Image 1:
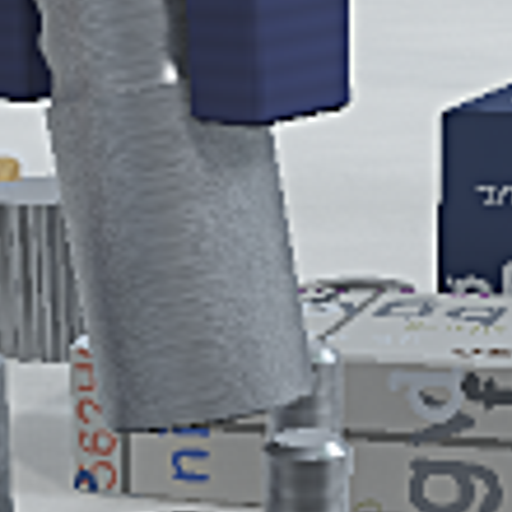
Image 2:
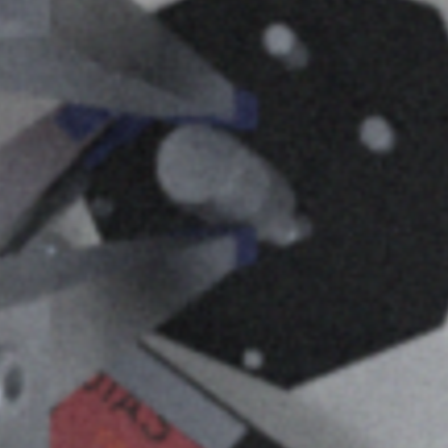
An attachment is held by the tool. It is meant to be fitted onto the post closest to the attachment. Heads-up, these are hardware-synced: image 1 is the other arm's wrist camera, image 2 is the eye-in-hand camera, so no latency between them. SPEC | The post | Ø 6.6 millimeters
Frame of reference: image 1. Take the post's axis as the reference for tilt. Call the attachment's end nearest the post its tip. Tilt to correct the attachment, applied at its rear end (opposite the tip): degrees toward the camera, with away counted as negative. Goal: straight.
6°
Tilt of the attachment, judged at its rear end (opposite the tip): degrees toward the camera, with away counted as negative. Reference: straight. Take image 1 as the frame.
-6°
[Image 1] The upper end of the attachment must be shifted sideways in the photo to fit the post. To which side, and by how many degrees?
Right, 9°
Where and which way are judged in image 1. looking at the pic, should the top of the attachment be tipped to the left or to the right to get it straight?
right
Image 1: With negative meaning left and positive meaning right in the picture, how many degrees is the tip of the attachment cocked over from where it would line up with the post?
9°
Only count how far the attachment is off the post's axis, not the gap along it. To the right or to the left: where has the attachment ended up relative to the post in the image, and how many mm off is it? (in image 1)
To the left, 7 mm
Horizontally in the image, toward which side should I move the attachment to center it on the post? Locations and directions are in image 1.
The right.
